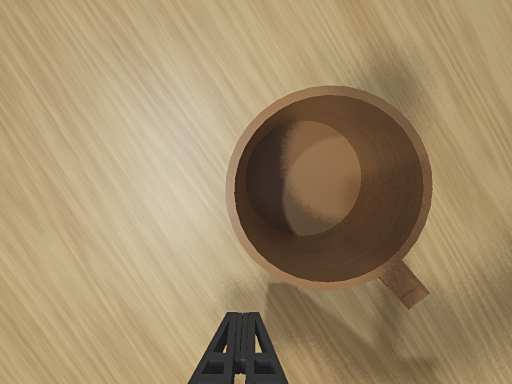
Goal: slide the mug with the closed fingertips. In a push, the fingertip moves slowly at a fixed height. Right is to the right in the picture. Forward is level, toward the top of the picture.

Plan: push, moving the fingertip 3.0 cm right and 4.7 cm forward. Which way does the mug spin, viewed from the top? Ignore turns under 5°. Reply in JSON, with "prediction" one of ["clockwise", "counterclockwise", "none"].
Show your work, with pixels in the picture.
The push goes from [243, 319] to [310, 219].
In the picture, it goes mostly up.
The center of mass is at [317, 191]. Projected to the push's height, it's at [328, 197].
The push's line passes through the center of mass.
Pushing up, through the center of mass, slides it with almost no turn.
Answer: {"prediction": "none"}

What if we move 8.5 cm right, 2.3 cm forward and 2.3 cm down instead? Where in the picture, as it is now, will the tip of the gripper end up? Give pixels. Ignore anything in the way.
[408, 256]

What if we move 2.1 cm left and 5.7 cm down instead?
[216, 273]

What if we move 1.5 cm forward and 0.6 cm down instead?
[243, 283]

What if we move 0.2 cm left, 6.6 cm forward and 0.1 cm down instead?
[239, 175]

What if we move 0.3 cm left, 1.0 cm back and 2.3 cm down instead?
[240, 314]

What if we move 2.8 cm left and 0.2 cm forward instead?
[182, 315]
